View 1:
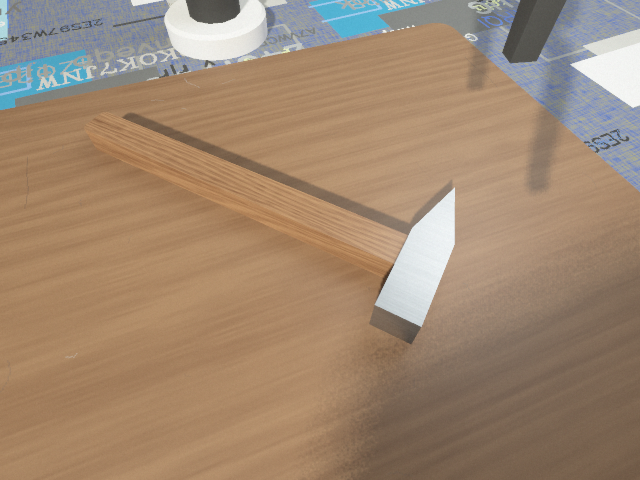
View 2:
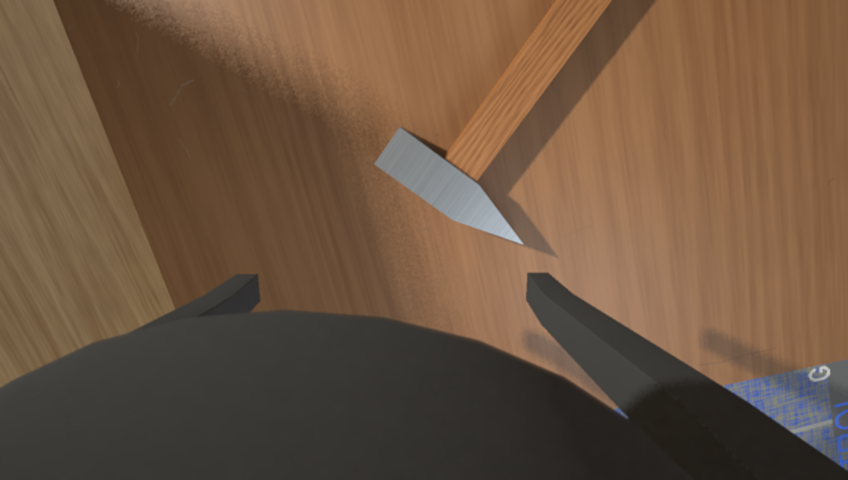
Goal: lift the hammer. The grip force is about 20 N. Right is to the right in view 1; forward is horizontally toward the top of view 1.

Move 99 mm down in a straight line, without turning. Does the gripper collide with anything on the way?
Yes
